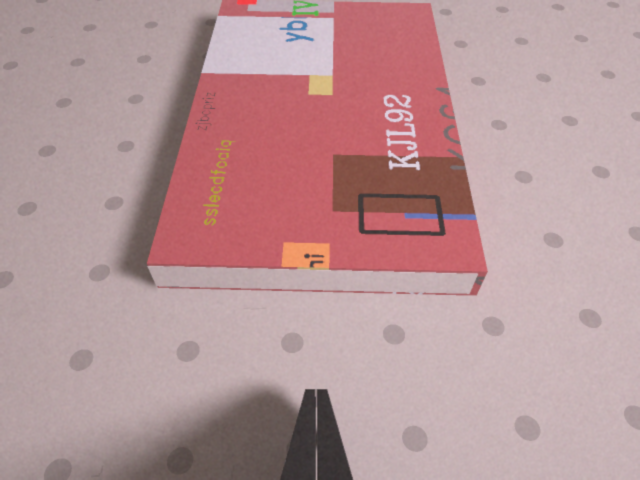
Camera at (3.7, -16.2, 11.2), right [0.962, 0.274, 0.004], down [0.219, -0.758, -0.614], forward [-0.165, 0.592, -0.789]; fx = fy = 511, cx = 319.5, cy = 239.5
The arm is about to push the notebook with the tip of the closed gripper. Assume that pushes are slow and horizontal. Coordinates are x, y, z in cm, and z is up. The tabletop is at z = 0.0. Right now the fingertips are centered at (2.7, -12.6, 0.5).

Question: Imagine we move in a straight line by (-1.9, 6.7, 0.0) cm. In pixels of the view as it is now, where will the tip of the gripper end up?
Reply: (318, 175)

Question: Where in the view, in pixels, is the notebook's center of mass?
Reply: (322, 116)

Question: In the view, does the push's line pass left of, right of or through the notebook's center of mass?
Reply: Through it

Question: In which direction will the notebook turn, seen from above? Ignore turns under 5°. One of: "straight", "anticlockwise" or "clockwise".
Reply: straight
